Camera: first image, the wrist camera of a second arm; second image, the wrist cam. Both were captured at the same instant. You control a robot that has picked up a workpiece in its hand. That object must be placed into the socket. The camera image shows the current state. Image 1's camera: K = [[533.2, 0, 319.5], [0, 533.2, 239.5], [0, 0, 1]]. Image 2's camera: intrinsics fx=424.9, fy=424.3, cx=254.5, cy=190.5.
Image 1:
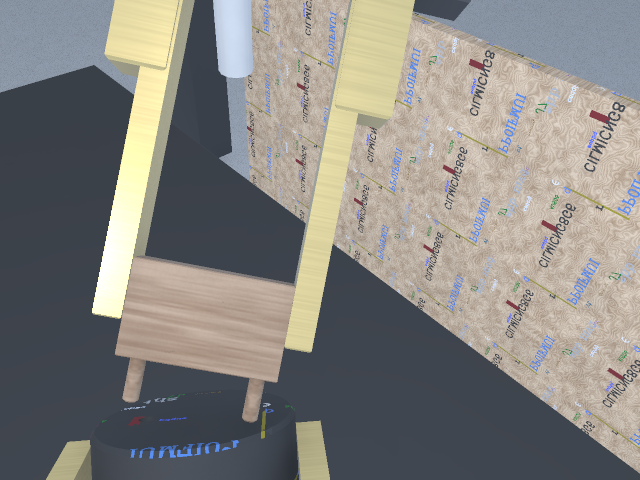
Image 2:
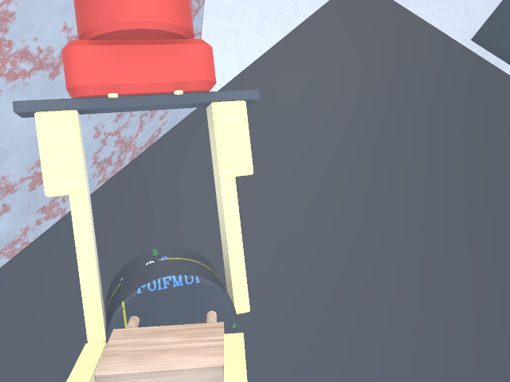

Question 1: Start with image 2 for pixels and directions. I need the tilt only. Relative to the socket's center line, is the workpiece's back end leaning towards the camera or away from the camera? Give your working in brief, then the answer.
Leading end at (173, 317)
30 mm back along its center line: (166, 353)
If it were straight, that would be at (182, 353)
The difference has a component of 3.6 px towards the camera
At about 1.82 px/mm, that's 3.6 / 1.82 = 2.0 mm
Its back end leans asin(2.0 / 30) = 4° that way, so its leading end points away from the camera
So: towards

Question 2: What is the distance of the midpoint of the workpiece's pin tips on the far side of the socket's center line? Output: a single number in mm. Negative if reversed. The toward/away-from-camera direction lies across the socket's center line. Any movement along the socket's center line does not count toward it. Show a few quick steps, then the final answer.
Image 2: leading end at (173, 317), socket at (171, 336)
Image 1: leading end at (190, 410), socket at (202, 414)
Let g be the gap along the axis, d the offset away from image 2's camera, and s the offset to the right in image 2
s ≈ 3.5 mm
In image 2 it looks -9.0 mm out along the axis: 0.59 g + 0.81 d - 0.01 s = -9.0
In image 1 it looks 1.8 mm out along the axis: 0.96 g + 0.28 d + 0.01 s = 1.8
Solving: g = 6.4 mm, d = -15.8 mm
So: -15.8

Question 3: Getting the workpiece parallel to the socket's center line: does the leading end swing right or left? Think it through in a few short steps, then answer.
Leading end at (173, 317)
30 mm back along its center line: (166, 353)
If it were straight, that would be at (182, 353)
The difference has a component of 16.4 px left
At about 2.29 px/mm, that's 16.4 / 2.29 = 7.2 mm
Its back end leans asin(7.2 / 30) = 14° that way, so its leading end points right
So: left
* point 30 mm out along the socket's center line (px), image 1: (198, 331)
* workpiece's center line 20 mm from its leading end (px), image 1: (201, 351)
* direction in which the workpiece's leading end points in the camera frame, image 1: [-0.19, 0.98, 0.00]
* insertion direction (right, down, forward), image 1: [0.06, 1.00, -0.02]
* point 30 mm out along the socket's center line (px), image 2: (179, 373)
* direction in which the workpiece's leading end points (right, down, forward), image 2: [-0.07, -0.27, 0.96]
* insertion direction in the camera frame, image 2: [-0.32, -0.28, 0.91]
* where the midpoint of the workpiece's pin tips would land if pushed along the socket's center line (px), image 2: (171, 310)
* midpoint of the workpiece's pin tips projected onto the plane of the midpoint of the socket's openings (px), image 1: (191, 429)
